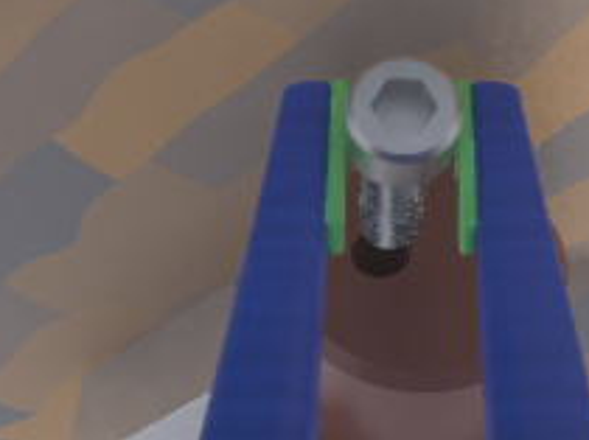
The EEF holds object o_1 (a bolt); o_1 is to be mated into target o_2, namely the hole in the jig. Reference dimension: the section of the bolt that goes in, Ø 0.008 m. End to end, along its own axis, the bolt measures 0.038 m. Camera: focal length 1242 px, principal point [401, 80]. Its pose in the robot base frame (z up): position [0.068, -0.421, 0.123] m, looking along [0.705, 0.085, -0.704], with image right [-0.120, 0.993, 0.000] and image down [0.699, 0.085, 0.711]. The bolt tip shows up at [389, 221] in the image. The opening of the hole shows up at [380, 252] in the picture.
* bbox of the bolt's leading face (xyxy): [360, 193, 418, 249]
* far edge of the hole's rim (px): [379, 228]
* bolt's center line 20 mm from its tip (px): [396, 167]
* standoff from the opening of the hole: 7.5 mm

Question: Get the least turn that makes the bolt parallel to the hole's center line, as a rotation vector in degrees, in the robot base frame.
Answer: [3, -20, 3]

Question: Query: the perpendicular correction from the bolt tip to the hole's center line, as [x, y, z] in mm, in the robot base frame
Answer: [0.2, -1.3, -0.6]

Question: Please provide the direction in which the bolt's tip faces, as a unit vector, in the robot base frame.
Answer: [0.94, 0.07, -0.34]

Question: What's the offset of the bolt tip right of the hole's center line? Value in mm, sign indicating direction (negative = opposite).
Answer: 1.3

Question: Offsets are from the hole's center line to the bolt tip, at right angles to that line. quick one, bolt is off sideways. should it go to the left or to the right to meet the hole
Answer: to the left

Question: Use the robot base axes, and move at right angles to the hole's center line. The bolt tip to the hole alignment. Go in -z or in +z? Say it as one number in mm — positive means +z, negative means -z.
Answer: -0.6

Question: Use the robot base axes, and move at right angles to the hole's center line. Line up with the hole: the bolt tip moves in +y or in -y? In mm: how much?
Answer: 1.3 mm -y

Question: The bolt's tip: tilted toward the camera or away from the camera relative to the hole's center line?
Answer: away

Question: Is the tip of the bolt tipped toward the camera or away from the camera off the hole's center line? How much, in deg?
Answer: 19.9 degrees away
